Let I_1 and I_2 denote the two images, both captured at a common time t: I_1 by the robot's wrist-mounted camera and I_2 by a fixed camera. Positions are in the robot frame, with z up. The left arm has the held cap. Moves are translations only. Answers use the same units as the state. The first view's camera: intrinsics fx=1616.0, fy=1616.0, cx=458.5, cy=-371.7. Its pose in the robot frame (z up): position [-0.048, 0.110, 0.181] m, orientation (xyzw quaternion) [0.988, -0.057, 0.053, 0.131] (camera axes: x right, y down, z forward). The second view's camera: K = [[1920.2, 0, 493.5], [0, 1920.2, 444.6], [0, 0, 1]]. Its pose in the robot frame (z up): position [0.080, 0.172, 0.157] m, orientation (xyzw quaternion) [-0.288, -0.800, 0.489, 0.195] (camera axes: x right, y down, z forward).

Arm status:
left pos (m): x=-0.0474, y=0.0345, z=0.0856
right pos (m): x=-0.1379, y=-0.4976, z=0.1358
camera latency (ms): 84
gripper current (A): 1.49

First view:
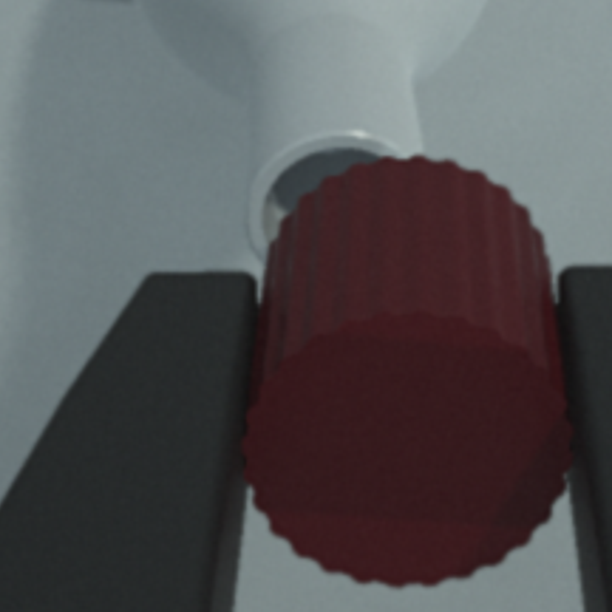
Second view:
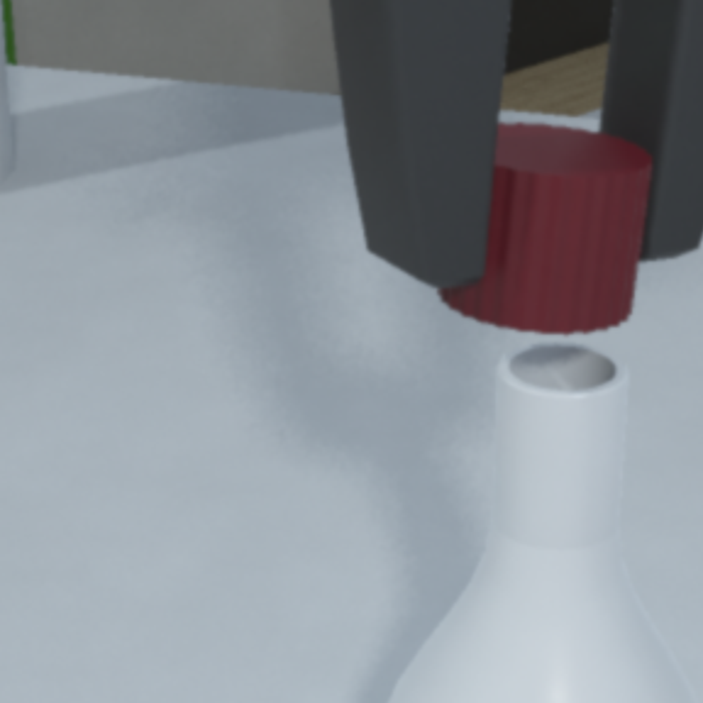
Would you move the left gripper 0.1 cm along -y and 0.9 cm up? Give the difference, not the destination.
x=0.0000, y=-0.0010, z=0.0090
